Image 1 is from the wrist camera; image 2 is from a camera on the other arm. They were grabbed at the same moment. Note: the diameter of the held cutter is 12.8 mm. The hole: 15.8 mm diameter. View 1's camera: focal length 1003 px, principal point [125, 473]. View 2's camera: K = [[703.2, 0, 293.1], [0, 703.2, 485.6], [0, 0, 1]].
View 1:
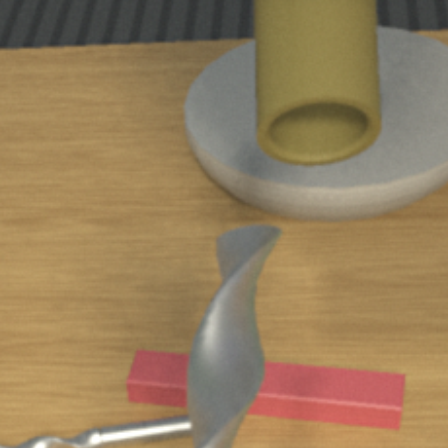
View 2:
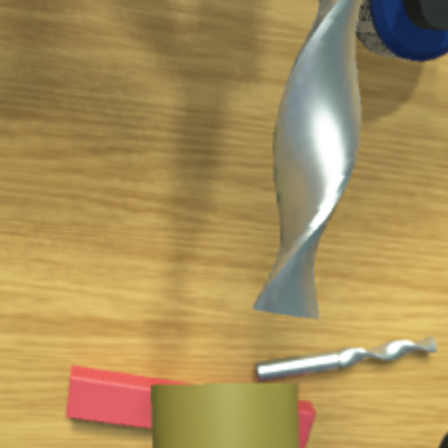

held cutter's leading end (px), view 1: [248, 237]
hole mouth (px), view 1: [318, 133]
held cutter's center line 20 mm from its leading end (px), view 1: [232, 333]
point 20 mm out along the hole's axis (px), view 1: [321, 246]
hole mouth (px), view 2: [225, 384]
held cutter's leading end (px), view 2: [286, 314]
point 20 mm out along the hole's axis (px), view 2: [222, 233]
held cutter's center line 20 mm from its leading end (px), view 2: [310, 178]
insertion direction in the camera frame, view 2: [0.01, 0.99, 0.13]
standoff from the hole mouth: 1.12 cm
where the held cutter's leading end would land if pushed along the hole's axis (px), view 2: [287, 385]
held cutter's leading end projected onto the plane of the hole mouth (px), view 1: [247, 179]
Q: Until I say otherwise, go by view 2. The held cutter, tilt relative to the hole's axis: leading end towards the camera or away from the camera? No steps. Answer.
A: away
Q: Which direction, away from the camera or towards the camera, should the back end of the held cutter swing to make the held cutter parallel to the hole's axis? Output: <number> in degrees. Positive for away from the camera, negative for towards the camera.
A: +10
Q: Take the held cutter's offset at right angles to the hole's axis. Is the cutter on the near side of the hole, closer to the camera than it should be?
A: No
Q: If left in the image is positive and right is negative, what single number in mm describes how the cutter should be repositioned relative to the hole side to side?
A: +9.2 mm
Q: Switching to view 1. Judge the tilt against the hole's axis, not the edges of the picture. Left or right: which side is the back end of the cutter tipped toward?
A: Left
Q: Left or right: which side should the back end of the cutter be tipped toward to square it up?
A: Right
